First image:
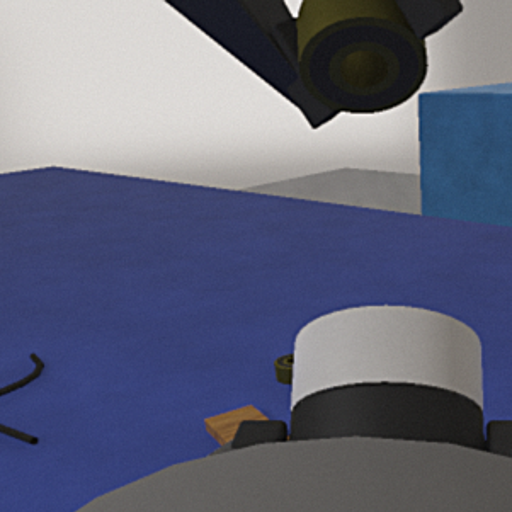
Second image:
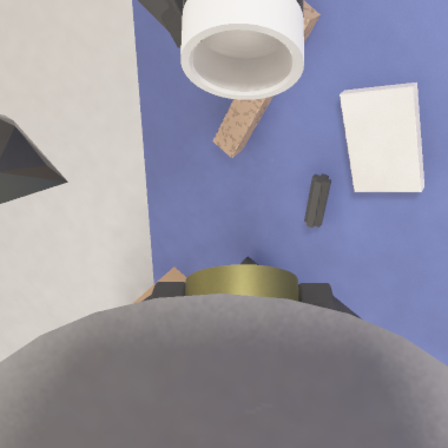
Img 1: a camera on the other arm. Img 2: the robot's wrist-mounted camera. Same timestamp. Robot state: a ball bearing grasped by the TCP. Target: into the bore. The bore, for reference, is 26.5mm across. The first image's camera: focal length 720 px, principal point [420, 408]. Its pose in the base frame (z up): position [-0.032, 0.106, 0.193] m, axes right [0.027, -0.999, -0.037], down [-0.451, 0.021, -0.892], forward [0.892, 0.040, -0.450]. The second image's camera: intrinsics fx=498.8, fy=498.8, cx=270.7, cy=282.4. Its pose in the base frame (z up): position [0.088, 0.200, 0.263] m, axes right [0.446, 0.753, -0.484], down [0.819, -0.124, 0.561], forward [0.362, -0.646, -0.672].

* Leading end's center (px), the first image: [364, 69]
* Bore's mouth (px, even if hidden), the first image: [388, 350]
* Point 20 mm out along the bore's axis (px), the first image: [389, 252]
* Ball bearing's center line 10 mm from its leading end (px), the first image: [360, 30]
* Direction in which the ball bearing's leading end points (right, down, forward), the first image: [0.09, 0.95, -0.30]
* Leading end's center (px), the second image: [242, 282]
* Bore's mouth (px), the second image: [242, 66]
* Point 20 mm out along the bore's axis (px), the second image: [241, 136]
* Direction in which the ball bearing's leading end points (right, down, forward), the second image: [-0.03, -0.96, 0.28]
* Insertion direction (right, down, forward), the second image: [0.00, -0.98, 0.19]
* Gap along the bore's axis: 0.060 m
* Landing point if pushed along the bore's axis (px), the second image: [245, 49]
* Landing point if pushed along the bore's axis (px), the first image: [356, 340]
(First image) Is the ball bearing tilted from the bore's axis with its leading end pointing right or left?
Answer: Right
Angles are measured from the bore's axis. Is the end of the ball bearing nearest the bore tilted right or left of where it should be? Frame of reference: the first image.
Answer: right
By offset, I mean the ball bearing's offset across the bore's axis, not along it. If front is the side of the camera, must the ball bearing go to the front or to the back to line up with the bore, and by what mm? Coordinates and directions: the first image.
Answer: To the back, 4 mm.
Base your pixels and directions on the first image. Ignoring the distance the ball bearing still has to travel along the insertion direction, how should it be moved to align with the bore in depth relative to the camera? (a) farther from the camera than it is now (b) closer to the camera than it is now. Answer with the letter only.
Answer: a
